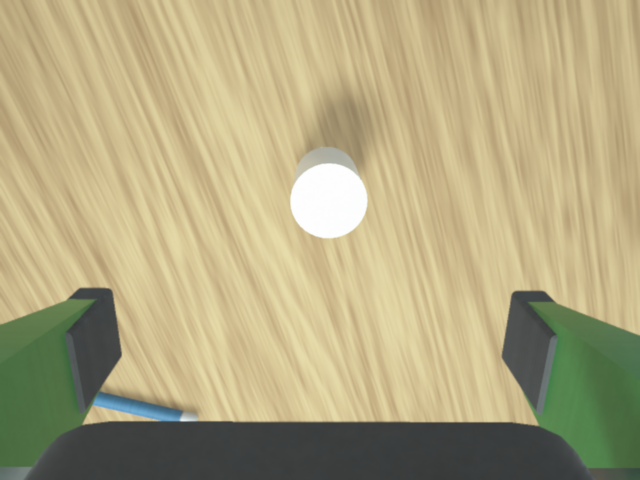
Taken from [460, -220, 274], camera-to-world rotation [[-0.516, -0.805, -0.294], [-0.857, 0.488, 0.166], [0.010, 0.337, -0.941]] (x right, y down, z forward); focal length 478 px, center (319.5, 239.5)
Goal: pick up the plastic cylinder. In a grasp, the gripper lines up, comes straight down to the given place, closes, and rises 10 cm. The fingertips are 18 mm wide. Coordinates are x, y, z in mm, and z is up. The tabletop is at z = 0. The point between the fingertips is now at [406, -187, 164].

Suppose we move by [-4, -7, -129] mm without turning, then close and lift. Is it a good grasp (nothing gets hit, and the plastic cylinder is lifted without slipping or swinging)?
Yes.
